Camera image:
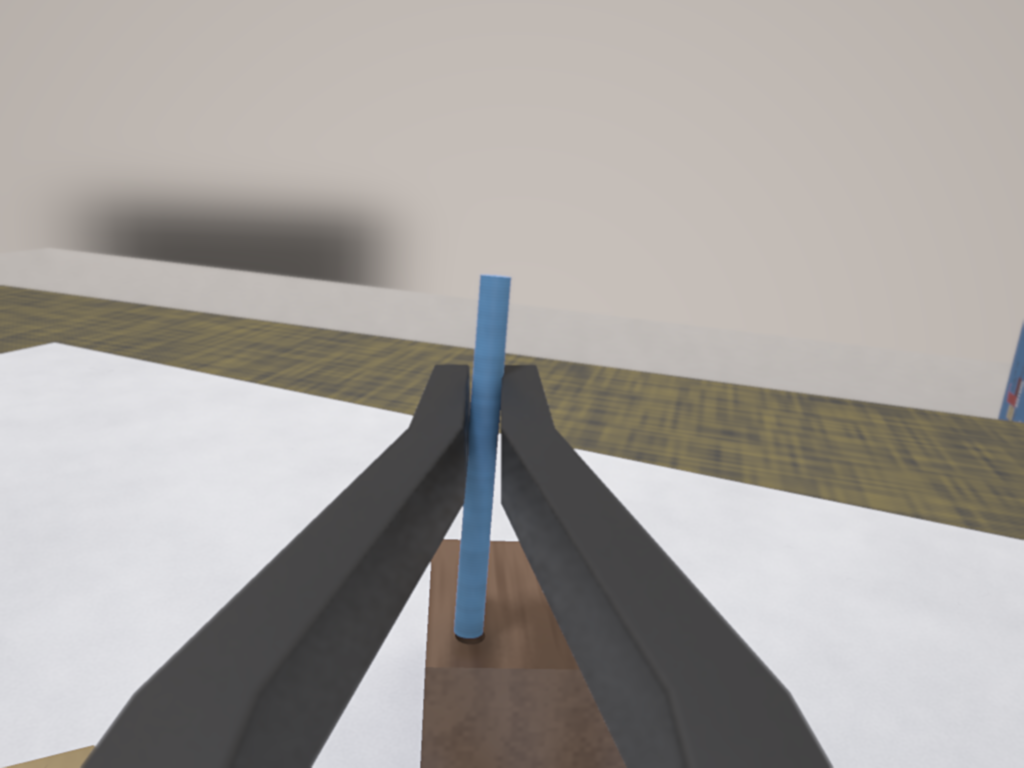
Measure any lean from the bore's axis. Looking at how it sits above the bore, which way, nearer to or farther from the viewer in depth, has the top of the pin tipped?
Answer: Away from the viewer
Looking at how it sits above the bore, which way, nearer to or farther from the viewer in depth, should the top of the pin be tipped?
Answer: Toward the viewer
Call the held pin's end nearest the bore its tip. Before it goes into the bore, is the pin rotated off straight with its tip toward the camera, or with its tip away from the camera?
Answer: It's rotated with its tip toward the camera.
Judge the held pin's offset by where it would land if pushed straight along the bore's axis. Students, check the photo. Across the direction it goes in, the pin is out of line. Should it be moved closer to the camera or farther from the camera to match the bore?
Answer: Farther
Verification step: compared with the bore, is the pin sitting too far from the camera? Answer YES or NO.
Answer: NO
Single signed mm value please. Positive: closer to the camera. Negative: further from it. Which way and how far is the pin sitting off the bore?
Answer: 1.9
